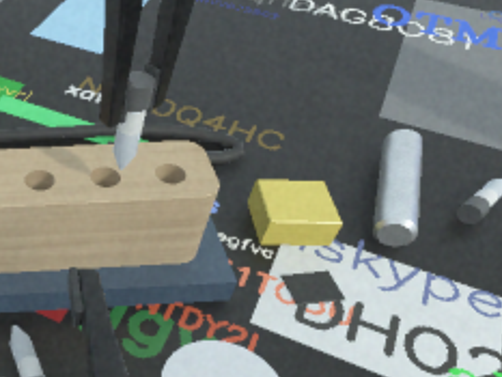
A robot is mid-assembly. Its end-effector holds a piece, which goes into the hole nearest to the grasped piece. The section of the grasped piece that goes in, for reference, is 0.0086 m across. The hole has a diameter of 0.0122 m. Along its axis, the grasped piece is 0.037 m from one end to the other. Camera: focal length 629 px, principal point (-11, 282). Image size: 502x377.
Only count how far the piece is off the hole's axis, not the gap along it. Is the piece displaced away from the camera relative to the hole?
No

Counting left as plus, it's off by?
-5.4 mm

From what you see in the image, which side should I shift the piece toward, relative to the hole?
The left
